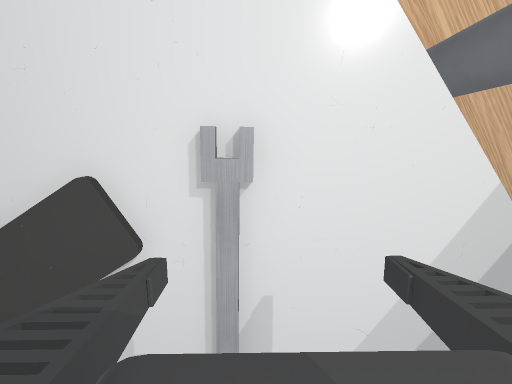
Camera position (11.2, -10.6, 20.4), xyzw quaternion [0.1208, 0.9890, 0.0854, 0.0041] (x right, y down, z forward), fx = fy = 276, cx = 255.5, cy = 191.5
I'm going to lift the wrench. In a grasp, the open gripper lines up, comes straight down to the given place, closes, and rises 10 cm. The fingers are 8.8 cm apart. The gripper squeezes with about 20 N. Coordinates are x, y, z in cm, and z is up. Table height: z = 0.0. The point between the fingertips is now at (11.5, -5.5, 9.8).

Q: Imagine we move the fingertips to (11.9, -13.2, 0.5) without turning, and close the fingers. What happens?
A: The fingers miss it, and close on air.

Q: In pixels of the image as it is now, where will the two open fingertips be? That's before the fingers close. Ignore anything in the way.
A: (169, 110) and (296, 109)

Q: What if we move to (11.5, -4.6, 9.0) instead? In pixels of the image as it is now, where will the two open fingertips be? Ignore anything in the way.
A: (179, 280) and (378, 278)

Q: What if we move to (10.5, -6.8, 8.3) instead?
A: (190, 224) and (385, 222)

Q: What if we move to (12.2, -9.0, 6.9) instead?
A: (151, 180) and (330, 179)

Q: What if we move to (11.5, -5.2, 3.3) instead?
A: (199, 228) and (337, 227)

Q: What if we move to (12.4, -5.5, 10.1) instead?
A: (143, 278) and (364, 276)

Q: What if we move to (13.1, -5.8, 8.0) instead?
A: (143, 254) and (330, 253)

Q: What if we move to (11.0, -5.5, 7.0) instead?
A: (193, 242) and (367, 241)
